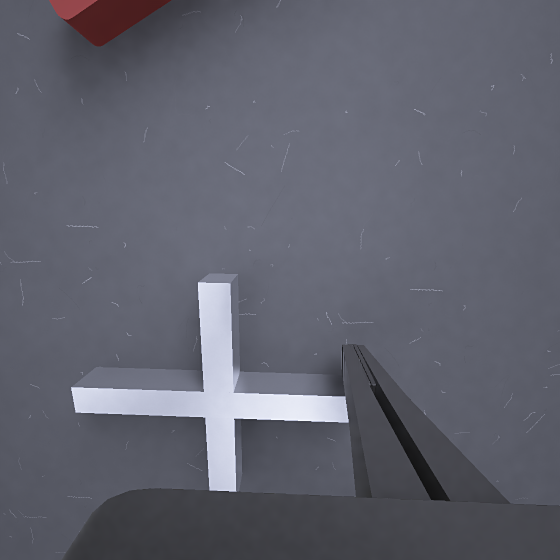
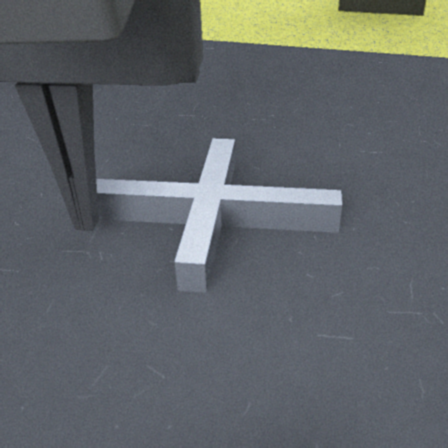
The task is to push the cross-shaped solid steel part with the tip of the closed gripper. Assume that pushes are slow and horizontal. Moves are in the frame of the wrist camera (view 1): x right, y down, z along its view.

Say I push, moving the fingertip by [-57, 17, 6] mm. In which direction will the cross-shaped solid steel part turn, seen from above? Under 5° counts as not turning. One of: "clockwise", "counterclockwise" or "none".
none
